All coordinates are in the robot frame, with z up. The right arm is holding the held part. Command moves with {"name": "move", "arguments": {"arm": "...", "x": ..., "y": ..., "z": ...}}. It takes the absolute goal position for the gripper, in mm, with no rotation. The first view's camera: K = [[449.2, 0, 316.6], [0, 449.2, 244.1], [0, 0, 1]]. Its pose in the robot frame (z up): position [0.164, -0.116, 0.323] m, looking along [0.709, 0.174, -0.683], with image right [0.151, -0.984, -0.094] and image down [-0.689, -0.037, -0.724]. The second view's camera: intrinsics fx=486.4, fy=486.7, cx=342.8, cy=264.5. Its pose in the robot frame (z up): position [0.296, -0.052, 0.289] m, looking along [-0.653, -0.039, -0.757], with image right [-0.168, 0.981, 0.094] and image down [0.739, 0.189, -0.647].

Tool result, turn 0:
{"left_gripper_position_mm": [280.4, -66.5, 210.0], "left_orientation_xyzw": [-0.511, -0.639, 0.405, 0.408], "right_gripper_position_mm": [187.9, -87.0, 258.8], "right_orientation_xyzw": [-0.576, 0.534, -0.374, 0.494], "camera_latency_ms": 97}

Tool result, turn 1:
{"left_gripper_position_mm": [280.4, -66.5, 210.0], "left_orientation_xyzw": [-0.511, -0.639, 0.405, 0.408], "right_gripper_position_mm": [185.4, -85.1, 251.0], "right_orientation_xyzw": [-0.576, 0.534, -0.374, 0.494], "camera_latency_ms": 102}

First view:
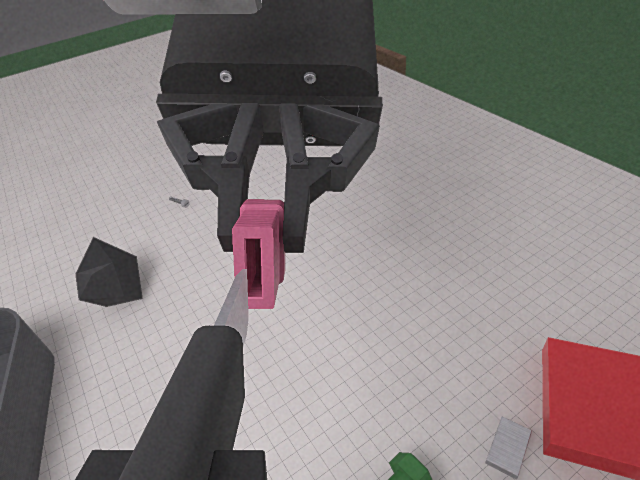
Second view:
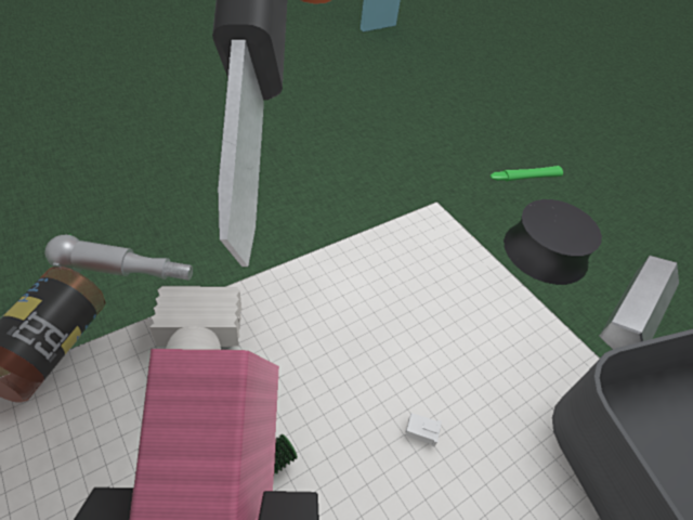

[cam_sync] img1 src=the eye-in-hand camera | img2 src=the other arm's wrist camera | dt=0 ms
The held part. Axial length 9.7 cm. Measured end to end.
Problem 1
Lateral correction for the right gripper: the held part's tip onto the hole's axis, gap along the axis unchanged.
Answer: {"name": "move", "arguments": {"arm": "right", "x": 185.7, "y": -85.1, "z": 251.5}}
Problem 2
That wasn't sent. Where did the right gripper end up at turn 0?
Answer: [187.9, -87.0, 258.8]
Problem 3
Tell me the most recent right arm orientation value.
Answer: [-0.576, 0.534, -0.374, 0.494]
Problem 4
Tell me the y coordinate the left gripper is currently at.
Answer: -66.5
